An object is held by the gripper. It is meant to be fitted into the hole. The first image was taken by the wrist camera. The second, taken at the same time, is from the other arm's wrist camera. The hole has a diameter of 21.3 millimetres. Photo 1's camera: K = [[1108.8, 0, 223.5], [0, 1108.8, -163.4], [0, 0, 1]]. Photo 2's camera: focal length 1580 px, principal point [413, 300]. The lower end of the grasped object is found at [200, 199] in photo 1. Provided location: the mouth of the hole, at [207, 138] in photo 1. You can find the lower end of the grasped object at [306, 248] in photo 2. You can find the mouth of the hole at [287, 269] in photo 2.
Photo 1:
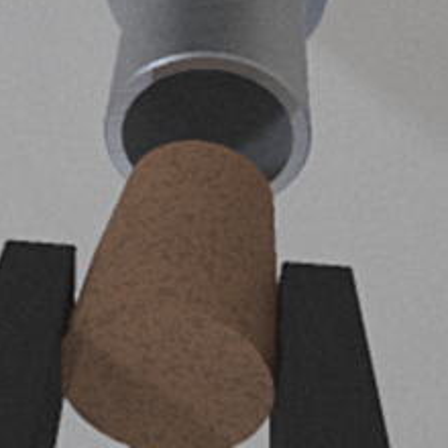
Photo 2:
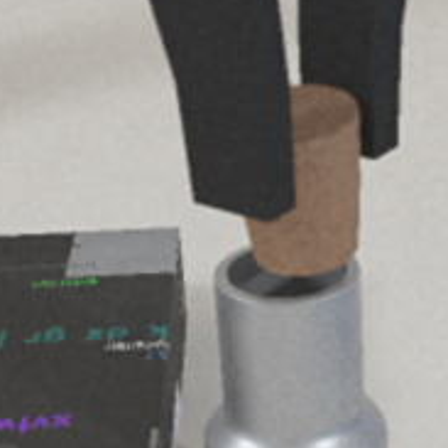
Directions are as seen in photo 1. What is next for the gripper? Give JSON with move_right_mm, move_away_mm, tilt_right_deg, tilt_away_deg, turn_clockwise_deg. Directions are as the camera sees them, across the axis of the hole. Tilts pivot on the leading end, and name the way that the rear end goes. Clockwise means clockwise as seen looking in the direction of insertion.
{"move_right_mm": 0.4, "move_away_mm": -4.7, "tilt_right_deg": 5, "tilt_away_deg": 0, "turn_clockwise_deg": 0}
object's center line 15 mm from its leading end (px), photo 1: [180, 299]
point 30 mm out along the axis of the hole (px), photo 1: [194, 347]
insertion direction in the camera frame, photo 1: [0.03, -0.45, 0.89]
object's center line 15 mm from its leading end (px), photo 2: [297, 170]
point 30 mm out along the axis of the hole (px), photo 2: [278, 106]
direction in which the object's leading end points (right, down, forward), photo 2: [0.07, 0.84, 0.53]
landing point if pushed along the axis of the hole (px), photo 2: [307, 277]
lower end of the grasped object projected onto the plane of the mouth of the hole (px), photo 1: [202, 167]
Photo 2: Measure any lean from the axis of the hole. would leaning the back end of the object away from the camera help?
yes
